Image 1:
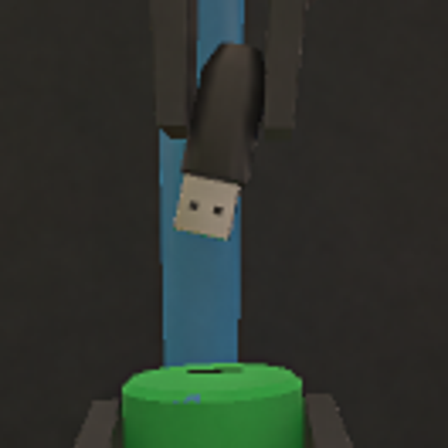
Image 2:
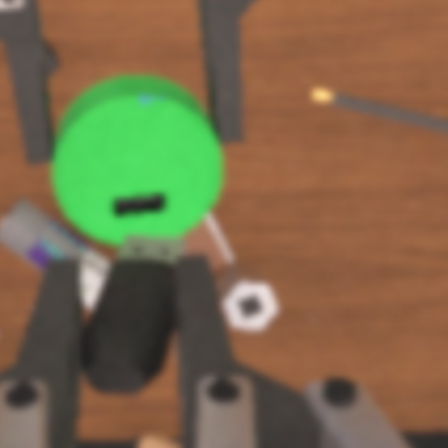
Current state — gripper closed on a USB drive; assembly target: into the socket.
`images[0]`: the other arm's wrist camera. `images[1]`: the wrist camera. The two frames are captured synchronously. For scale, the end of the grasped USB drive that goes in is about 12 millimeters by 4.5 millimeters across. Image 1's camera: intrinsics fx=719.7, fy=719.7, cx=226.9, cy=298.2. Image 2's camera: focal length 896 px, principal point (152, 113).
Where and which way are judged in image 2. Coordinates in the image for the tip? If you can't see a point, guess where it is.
(155, 245)

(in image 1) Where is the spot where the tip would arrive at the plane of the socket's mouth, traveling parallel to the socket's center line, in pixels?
(205, 376)

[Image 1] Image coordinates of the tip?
(201, 235)

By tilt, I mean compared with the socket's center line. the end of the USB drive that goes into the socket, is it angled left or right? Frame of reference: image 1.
left

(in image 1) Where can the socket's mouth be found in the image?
(215, 370)

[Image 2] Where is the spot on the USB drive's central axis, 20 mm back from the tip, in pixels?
(137, 304)

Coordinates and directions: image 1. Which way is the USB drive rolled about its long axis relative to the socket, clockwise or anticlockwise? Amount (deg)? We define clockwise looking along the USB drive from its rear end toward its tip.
4° clockwise

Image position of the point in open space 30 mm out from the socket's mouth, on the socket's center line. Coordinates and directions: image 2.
(149, 275)

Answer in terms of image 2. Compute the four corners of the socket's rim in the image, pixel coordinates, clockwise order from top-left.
(111, 198), (165, 192), (167, 211), (113, 218)

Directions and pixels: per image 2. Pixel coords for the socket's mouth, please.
(139, 205)

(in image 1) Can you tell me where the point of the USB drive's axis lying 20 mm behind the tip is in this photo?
(220, 143)

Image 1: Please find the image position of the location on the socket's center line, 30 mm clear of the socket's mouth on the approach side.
(211, 239)

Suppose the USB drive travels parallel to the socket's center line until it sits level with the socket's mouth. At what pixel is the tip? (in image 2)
(144, 176)

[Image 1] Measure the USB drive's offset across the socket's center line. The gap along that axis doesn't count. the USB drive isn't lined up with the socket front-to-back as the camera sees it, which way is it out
forward, toward the camera

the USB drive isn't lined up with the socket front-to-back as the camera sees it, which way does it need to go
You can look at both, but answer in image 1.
back, away from the camera

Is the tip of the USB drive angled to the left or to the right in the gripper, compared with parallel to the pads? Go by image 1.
Left

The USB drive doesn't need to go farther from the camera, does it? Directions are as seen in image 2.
Yes, it does.

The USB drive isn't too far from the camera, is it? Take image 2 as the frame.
No, it isn't.
